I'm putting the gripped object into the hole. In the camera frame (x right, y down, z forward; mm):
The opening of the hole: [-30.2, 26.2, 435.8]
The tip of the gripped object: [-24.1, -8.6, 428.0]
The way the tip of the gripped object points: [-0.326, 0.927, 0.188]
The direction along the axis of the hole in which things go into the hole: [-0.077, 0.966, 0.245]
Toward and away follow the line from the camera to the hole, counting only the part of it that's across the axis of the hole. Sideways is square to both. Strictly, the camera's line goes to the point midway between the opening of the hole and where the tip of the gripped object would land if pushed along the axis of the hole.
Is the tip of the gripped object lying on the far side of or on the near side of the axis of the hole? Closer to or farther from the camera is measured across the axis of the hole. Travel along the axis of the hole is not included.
Far side
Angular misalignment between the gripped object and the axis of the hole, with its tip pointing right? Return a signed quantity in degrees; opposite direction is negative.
-15
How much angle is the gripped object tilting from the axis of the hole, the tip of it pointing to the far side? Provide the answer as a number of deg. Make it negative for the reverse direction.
-2
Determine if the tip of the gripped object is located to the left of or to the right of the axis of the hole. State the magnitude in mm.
Right, 3.4 mm
